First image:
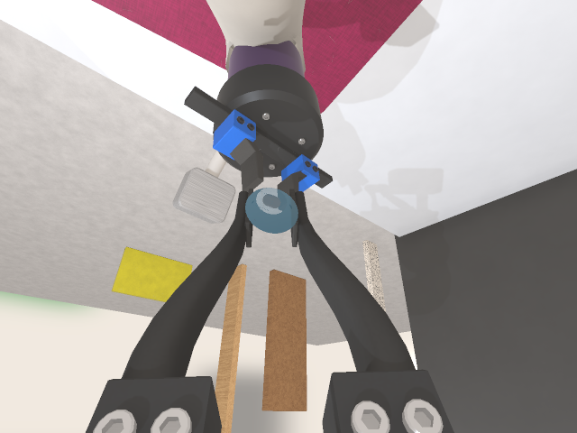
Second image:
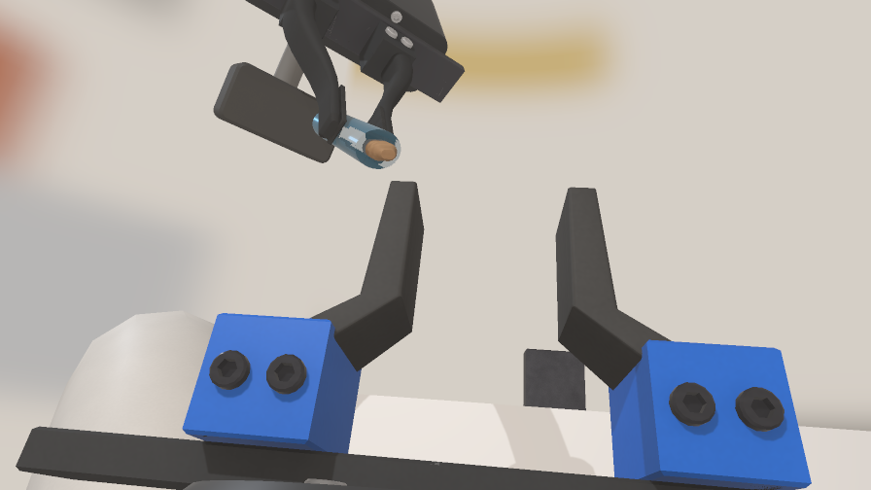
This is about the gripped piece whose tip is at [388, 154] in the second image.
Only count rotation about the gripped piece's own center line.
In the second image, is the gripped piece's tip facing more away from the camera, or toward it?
Toward
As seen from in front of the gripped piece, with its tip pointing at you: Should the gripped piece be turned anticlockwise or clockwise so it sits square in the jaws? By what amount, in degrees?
Clockwise, 21°
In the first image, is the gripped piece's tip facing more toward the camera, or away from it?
Away
